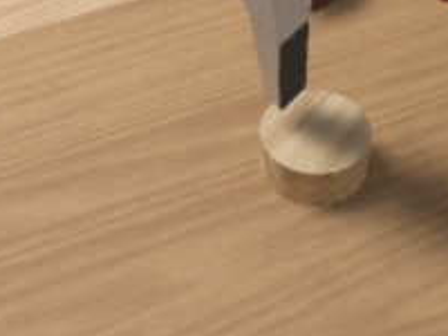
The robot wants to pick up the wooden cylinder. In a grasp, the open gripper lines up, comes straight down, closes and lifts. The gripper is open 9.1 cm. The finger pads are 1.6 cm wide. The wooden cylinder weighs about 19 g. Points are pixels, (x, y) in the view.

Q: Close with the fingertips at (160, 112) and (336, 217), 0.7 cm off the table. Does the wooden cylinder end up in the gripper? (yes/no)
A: no
